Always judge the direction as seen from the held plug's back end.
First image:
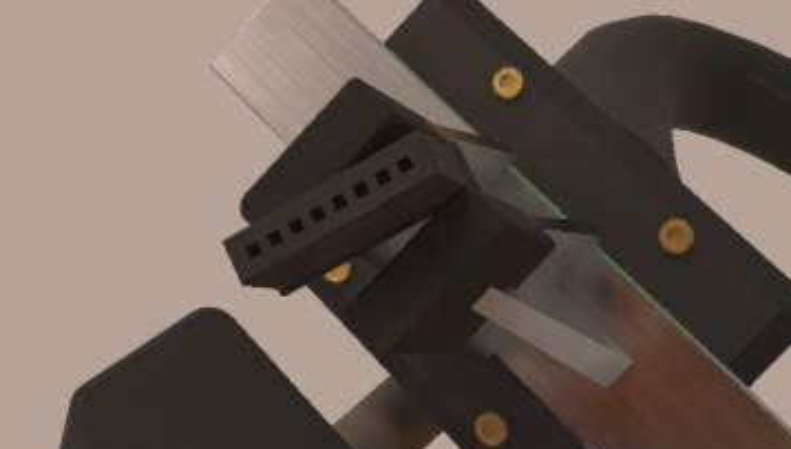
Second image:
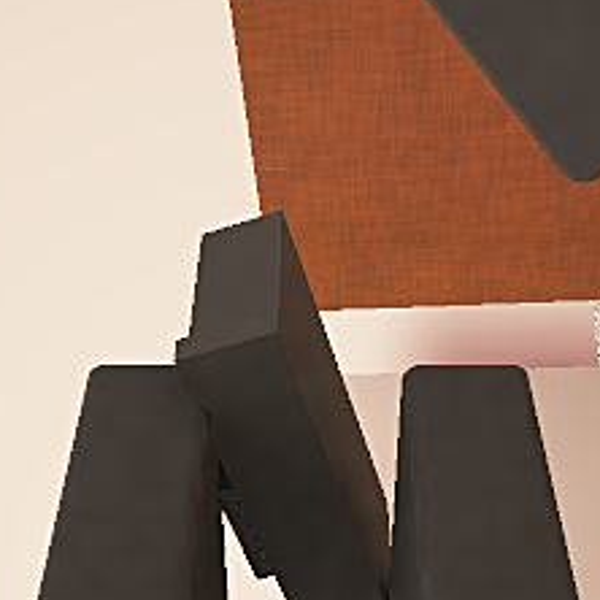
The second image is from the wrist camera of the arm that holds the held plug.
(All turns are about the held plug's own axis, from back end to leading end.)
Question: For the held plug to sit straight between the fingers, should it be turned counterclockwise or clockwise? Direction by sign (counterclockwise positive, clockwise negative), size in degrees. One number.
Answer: -18
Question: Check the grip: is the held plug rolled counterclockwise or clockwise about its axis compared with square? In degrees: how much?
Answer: 18° counterclockwise
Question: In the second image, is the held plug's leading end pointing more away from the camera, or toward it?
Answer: away
